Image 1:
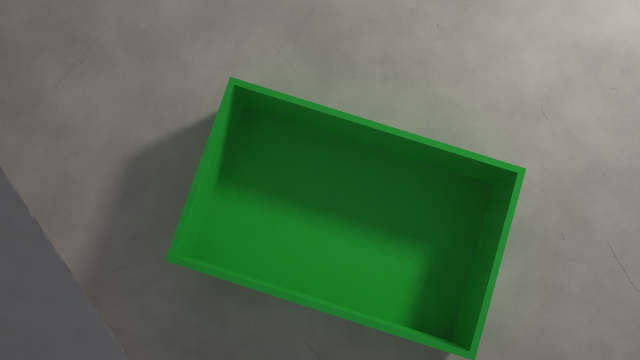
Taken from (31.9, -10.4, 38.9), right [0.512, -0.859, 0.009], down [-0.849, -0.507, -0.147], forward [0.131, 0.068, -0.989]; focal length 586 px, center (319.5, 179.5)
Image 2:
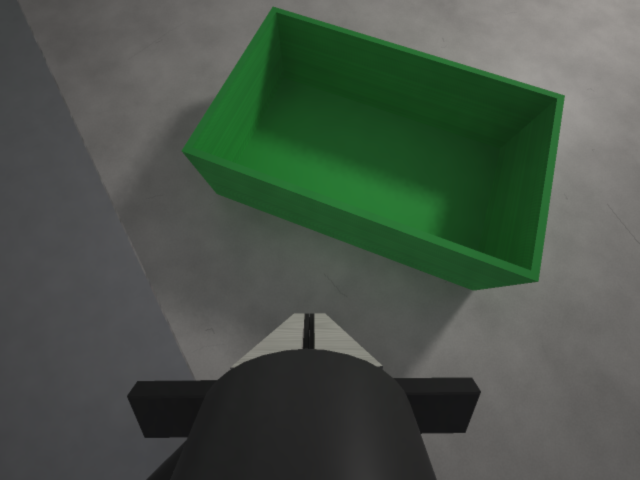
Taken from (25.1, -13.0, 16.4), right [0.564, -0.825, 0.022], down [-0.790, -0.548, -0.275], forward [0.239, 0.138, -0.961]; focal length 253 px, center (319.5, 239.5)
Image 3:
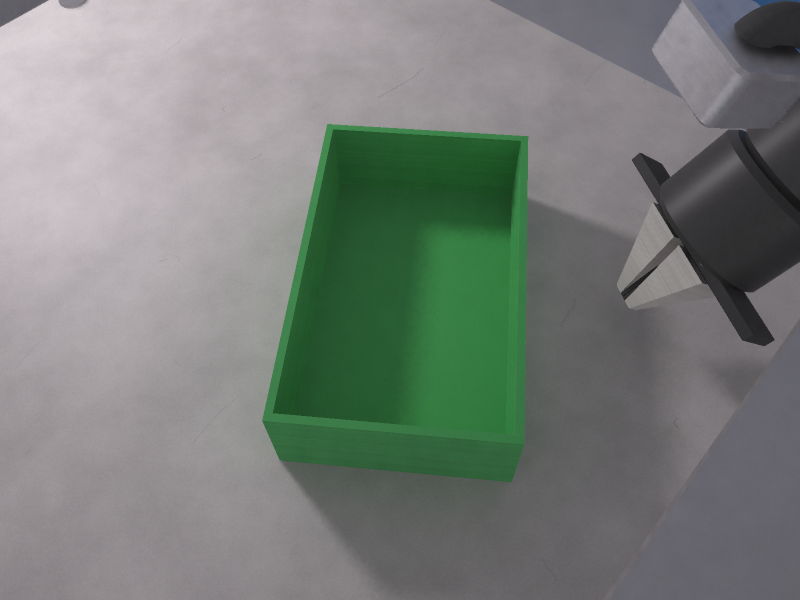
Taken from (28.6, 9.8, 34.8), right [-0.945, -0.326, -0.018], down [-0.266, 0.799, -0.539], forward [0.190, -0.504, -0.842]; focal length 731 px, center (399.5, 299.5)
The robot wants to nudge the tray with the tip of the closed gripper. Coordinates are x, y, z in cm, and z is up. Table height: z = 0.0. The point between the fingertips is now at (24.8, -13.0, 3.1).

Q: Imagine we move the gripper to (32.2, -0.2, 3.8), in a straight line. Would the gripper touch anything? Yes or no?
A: Yes

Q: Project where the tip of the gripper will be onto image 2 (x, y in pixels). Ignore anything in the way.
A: (208, 90)

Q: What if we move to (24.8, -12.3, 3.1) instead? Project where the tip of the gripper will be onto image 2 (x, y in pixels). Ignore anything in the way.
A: (298, 309)

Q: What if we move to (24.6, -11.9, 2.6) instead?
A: (290, 307)

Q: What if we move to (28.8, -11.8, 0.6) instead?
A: (331, 251)

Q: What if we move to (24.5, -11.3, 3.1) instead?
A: (278, 302)

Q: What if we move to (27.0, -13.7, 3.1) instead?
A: (345, 288)

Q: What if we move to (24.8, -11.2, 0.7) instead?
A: (286, 299)
